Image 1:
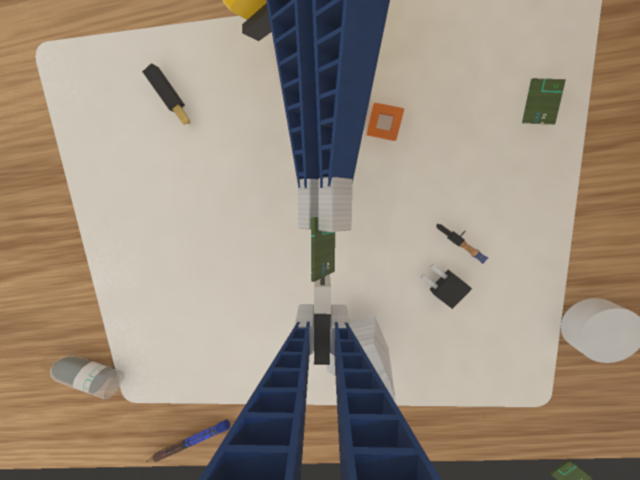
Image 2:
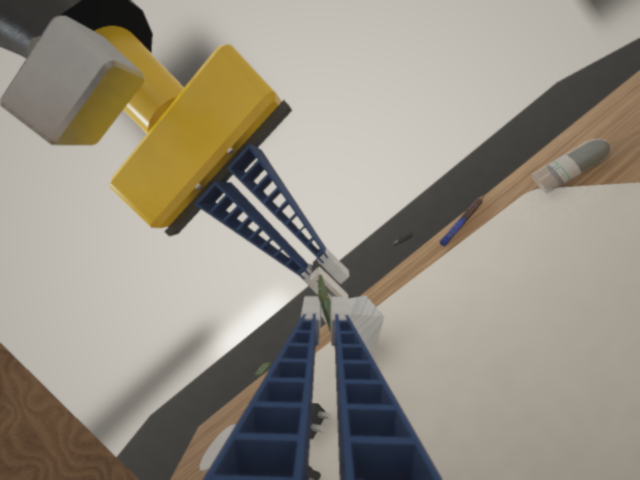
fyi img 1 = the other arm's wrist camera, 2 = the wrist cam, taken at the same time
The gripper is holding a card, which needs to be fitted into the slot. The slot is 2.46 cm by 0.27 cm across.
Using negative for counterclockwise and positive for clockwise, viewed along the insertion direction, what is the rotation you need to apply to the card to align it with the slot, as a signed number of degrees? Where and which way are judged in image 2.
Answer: -27°

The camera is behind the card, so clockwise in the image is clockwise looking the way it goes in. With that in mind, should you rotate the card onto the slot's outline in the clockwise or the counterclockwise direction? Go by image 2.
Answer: Rotate it in the counterclockwise direction.

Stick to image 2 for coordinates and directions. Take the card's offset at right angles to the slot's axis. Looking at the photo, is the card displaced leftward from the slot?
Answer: Yes

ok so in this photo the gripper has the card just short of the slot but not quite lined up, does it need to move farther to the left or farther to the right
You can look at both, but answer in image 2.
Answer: farther to the right

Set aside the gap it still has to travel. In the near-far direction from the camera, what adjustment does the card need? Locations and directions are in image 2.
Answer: Move it farther from the camera.

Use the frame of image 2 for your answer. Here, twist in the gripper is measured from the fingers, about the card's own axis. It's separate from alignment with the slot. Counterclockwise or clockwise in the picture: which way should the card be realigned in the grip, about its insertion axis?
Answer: clockwise

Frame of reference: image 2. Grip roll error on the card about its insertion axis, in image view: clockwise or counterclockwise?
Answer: counterclockwise

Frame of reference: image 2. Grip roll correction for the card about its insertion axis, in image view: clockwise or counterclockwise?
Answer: clockwise
